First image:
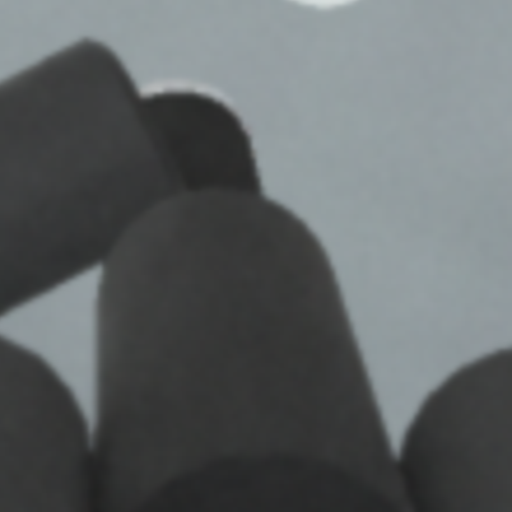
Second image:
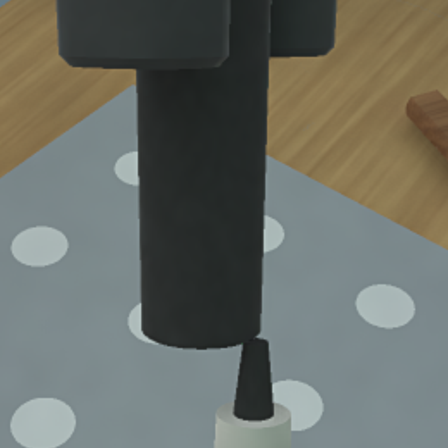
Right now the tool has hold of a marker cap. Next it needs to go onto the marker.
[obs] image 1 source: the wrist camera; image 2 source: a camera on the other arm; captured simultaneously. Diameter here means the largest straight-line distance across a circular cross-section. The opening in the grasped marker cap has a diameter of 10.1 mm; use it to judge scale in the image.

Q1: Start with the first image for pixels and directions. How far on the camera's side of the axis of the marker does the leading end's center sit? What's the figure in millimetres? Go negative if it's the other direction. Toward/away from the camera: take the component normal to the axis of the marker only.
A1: +7
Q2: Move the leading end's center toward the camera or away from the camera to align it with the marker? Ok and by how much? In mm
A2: 7 mm away
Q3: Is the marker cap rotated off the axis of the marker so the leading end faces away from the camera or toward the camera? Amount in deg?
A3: 0°
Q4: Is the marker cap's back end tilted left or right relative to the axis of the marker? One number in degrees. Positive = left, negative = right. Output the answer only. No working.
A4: 0
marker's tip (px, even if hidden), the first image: (209, 420)
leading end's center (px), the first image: (217, 304)
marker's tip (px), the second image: (255, 341)
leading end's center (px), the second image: (201, 331)
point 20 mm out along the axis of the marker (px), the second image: (261, 148)
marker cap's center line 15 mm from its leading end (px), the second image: (201, 192)
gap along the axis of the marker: 0 mm
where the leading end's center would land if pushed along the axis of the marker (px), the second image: (201, 332)
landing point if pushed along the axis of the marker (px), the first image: (217, 303)
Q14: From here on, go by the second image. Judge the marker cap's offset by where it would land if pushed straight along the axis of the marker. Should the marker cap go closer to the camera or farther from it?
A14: Closer
